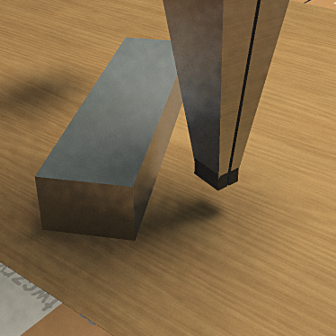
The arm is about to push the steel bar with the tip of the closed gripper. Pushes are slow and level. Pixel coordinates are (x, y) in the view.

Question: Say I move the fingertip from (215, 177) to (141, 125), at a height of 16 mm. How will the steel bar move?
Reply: It slides, and turns clockwise by about 10° (seen from above).
